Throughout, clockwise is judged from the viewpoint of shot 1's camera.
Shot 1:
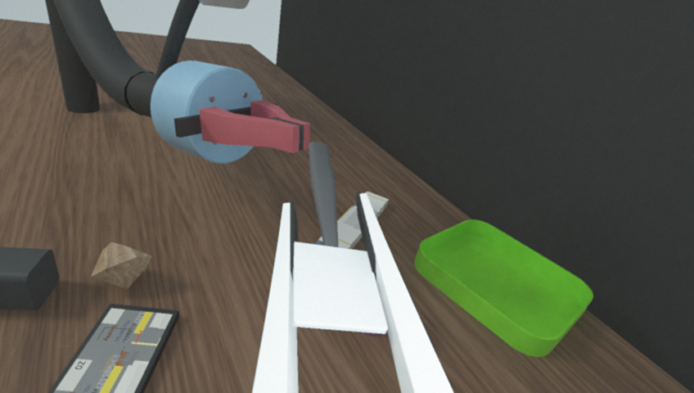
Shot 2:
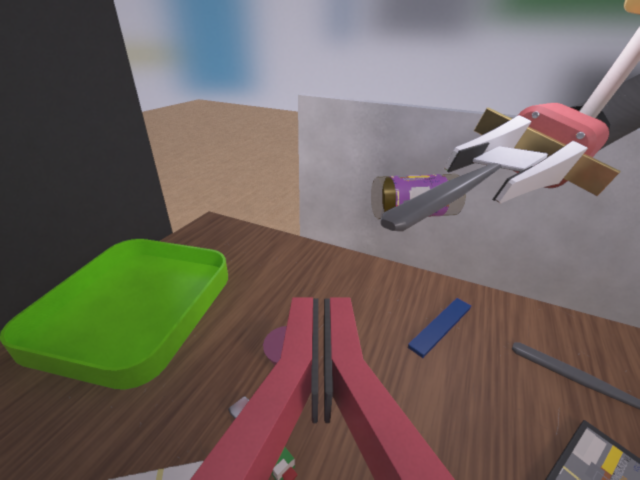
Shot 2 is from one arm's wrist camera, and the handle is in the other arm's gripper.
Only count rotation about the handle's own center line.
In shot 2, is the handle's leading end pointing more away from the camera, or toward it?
Toward
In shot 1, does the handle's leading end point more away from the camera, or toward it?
Away
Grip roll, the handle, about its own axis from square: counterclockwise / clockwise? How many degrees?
Clockwise, 19 degrees
